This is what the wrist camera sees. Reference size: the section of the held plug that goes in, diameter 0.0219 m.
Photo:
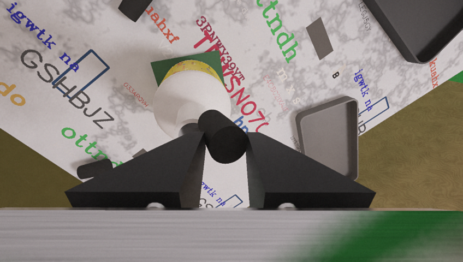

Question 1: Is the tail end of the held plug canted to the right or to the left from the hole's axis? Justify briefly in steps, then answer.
Tip at (211, 122)
30 mm back along its center line: (224, 139)
If it were straight, that would be at (215, 143)
The difference has a component of 9.1 px to the right
At about 1.69 px/mm, that's 9.1 / 1.69 = 5.4 mm
Its tail end leans asin(5.4 / 30) = 10° that way, so its tip points to the left
So: right

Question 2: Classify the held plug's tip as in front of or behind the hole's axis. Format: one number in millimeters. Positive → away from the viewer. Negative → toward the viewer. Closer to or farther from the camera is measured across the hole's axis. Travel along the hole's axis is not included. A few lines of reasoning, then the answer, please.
Tip at (211, 122), hole at (193, 136)
Gap along the axis ≈ 5.9 mm
Pushed straight in, it lands at (210, 119)
Its miss has a component of 15.1 px toward the viewer
Scale that way ≈ 1.2 px/mm
Offset = 15.1 / 1.2 = 12.6 mm
So: -12.6

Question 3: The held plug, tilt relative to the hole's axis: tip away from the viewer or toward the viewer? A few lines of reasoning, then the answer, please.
Tip at (211, 122)
30 mm back along its center line: (224, 139)
If it were straight, that would be at (215, 143)
The difference has a component of 2.4 px toward the viewer
At about 1.48 px/mm, that's 2.4 / 1.48 = 1.6 mm
Its tail end leans asin(1.6 / 30) = 3° that way, so its tip points away from the viewer
So: away

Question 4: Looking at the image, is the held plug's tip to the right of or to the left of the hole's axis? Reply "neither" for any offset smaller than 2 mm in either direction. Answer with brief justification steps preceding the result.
Tip at (211, 122), hole at (193, 136)
Gap along the axis ≈ 5.9 mm
Pushed straight in, it lands at (210, 119)
Its miss has a component of 19.0 px to the right
Scale that way ≈ 1.34 px/mm
Offset = 19.0 / 1.34 = 14.2 mm
So: right
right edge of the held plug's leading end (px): (224, 120)
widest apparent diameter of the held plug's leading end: 28 px
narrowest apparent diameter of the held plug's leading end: 25 px
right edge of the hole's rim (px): (208, 134)
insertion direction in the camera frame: [-0.17, -0.44, 0.88]
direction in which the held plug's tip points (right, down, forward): [-0.34, -0.36, 0.87]
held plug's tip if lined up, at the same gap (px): (193, 139)
